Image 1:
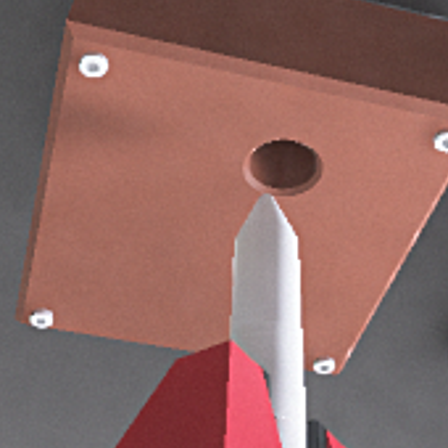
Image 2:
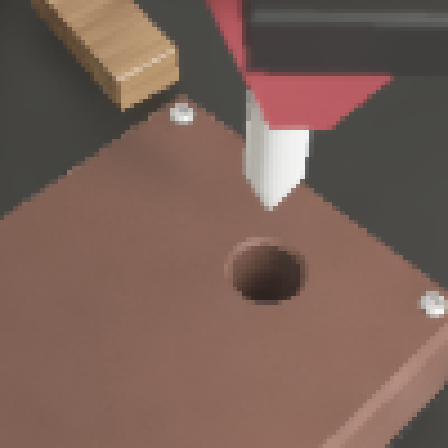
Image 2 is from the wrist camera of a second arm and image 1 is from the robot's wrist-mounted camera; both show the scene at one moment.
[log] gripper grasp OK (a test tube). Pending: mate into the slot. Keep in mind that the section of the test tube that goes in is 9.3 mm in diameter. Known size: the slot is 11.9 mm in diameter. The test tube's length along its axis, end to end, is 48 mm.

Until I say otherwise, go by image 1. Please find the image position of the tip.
[266, 198]
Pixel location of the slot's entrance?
[283, 168]
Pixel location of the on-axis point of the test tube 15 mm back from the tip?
[266, 284]
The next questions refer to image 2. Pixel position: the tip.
[269, 202]
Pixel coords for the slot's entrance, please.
[266, 270]
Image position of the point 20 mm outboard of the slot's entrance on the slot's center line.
[275, 192]
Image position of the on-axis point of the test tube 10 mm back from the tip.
[274, 161]
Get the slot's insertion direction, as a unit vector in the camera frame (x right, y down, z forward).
[-0.02, 0.65, 0.76]
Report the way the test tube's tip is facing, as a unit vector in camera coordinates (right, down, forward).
[-0.02, 0.65, 0.76]
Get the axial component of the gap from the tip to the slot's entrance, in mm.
10.8
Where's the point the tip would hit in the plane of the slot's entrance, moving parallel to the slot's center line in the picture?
[264, 243]
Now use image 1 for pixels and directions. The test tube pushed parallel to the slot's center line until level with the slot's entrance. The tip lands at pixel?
[266, 148]
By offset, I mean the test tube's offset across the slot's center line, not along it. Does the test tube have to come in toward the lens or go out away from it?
out
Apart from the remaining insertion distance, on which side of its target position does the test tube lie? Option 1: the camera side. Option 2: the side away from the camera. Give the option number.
1
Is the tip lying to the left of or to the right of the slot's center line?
left
